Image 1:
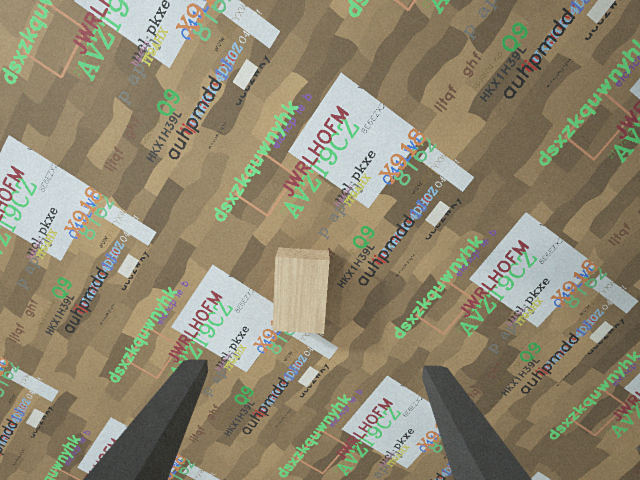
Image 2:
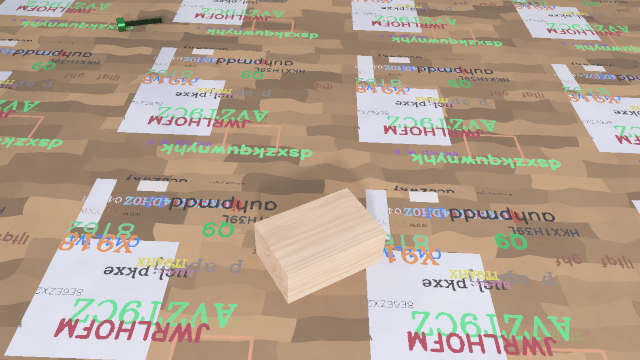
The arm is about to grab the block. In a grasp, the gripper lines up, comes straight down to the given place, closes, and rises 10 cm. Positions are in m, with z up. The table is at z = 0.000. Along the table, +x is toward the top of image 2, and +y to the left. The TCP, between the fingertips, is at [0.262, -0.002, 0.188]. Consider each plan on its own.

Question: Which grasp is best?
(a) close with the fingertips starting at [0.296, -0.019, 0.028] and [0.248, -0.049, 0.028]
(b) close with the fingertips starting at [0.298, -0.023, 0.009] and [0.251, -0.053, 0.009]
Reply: (b)

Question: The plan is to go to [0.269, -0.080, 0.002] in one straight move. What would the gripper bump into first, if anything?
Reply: The block

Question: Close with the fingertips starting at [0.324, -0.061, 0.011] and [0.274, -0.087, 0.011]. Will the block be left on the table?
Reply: Yes
